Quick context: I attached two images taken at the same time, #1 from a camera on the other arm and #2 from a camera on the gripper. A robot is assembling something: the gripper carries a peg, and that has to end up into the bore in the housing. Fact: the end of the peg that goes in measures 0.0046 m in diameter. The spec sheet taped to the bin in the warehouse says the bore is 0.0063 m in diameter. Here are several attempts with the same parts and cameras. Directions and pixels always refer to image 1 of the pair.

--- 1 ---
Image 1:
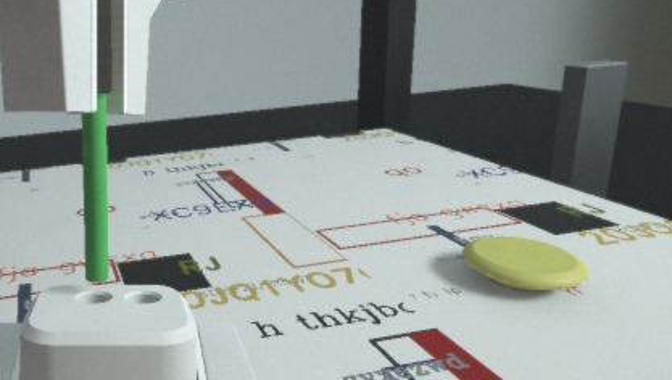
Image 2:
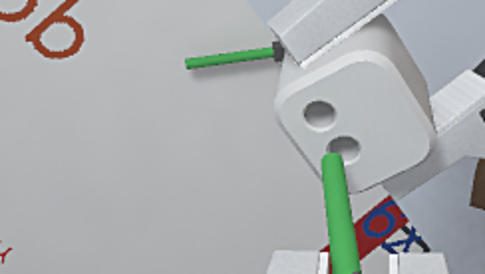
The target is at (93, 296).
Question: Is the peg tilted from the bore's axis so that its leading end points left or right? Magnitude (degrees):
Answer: right, 1°
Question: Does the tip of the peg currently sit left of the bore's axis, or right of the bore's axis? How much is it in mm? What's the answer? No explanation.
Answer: right, 0.7 mm
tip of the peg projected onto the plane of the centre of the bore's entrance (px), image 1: (97, 292)

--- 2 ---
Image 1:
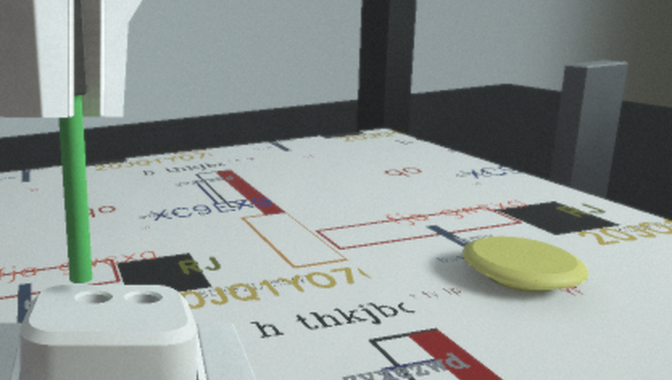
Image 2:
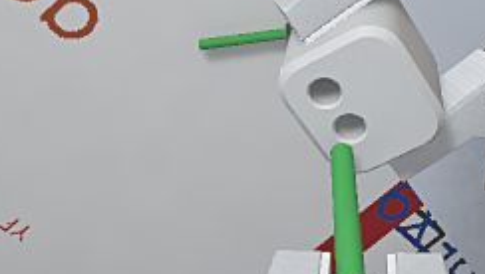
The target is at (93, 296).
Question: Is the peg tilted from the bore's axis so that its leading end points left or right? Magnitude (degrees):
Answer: right, 3°
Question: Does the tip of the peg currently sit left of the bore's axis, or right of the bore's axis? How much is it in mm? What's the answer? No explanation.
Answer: left, 2.4 mm
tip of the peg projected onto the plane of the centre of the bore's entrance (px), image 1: (81, 290)
